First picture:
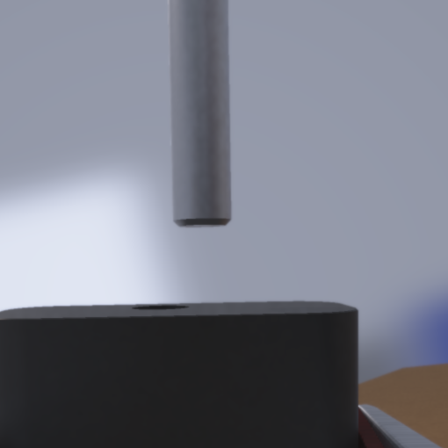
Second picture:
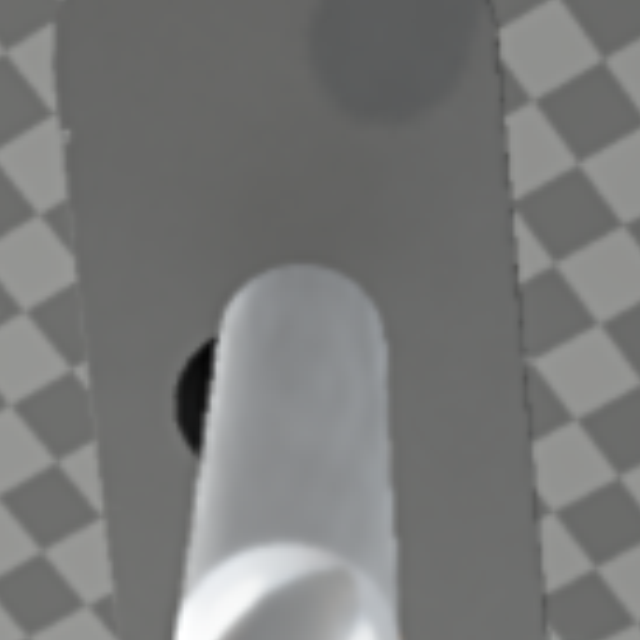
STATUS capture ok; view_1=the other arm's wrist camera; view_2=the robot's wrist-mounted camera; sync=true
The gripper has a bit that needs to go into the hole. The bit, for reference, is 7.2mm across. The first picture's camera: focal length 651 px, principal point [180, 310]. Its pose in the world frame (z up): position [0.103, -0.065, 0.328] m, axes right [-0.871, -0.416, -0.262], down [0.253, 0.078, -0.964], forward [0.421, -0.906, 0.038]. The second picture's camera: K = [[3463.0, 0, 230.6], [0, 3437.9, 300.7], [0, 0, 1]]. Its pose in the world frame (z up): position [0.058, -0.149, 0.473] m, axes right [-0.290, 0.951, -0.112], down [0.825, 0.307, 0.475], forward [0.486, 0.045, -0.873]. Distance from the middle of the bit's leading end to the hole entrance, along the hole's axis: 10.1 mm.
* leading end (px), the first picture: [202, 226]
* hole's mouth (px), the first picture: [160, 307]
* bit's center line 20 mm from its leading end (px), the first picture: [199, 58]
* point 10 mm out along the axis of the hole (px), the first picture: [158, 229]
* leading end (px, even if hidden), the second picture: [301, 339]
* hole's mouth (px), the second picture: [252, 403]
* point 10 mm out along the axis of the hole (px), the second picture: [247, 463]
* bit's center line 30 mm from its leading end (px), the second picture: [292, 549]
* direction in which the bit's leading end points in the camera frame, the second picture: [0.03, -0.24, 0.97]
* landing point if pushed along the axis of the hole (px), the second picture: [304, 286]
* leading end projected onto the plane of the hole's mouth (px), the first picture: [203, 308]
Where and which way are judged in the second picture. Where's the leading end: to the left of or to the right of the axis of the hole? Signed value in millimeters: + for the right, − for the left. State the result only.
+2
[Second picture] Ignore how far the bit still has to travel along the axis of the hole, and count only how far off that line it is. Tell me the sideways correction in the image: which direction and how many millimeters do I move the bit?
Left, 2 mm
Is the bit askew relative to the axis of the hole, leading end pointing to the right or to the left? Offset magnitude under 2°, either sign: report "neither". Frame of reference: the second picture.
neither
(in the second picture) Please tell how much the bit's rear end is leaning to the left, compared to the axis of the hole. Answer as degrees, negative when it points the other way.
0
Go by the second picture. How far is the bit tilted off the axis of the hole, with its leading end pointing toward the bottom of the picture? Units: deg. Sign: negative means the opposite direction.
0
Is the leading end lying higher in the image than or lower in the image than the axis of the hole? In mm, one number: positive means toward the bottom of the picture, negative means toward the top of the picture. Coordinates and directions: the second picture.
-6
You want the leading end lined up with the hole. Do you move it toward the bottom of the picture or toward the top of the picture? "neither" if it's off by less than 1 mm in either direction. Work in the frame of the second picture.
down
